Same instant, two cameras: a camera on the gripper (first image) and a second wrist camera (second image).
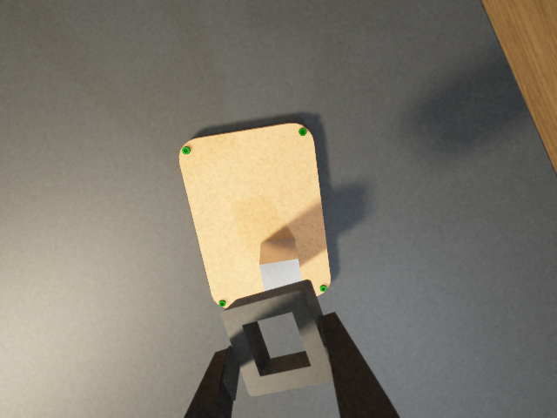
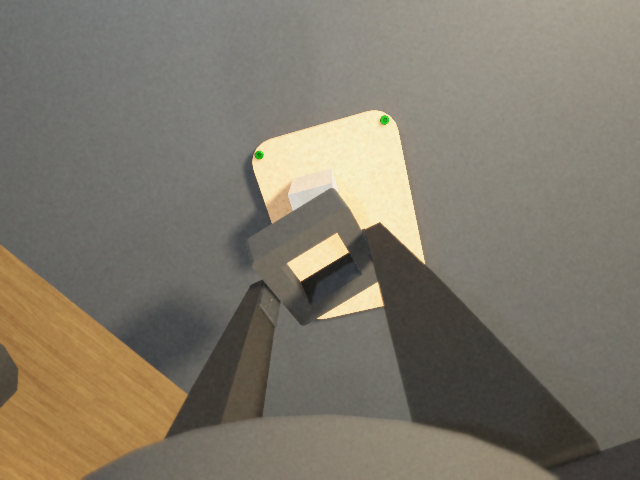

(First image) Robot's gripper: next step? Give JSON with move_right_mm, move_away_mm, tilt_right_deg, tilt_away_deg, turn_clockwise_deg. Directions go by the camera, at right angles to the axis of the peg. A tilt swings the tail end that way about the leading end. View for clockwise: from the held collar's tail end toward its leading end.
{"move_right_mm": 0.0, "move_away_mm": 0.1, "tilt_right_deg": 16, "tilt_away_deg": 13, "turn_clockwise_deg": 13}

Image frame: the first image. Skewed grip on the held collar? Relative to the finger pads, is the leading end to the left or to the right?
Right
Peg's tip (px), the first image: (281, 279)
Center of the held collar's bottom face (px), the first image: (284, 329)
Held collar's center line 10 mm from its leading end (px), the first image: (278, 340)
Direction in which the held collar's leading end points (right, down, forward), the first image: [0.26, -0.10, 0.96]
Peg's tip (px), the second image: (315, 210)
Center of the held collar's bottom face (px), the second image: (311, 248)
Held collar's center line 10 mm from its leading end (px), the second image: (319, 263)
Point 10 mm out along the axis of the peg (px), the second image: (315, 217)
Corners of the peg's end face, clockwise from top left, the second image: (287, 194), (331, 183), (343, 224), (300, 235)
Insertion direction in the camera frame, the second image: [0.03, -0.39, 0.92]
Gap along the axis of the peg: 42.3 mm
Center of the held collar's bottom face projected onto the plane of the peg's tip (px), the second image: (316, 210)
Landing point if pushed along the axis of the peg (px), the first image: (281, 278)
